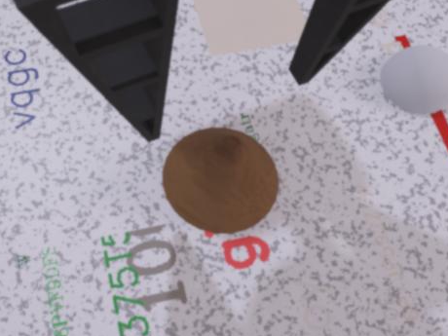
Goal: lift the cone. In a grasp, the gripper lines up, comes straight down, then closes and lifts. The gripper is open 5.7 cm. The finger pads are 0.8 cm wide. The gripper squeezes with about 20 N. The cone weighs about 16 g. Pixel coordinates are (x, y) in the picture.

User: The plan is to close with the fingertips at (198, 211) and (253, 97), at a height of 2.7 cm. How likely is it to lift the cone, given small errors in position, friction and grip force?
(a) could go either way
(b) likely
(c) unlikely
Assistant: a
